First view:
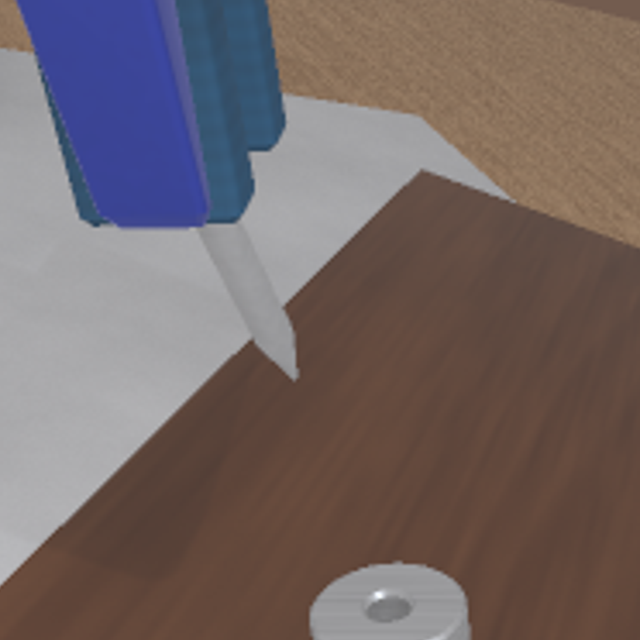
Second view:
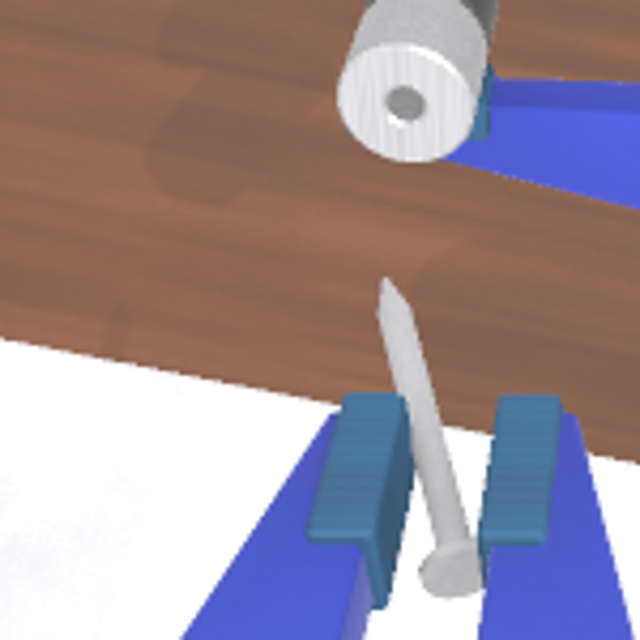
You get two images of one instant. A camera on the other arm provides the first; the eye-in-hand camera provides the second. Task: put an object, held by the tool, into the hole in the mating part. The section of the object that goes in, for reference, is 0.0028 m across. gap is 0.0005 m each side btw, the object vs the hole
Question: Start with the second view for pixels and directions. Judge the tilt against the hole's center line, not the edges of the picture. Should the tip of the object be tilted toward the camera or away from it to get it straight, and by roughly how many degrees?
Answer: Away from the camera, 2.3°
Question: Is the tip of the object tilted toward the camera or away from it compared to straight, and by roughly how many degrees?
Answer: Toward the camera, 2.3°
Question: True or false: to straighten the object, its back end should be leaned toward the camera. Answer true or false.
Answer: true
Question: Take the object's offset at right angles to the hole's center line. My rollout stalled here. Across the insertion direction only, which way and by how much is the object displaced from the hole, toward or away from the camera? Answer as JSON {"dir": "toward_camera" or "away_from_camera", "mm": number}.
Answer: {"dir": "away_from_camera", "mm": 3.5}
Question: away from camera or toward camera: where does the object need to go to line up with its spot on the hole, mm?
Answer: toward camera, 3.5 mm
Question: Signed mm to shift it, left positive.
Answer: 2.5 mm
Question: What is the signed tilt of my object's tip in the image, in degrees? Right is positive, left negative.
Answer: -20.2°
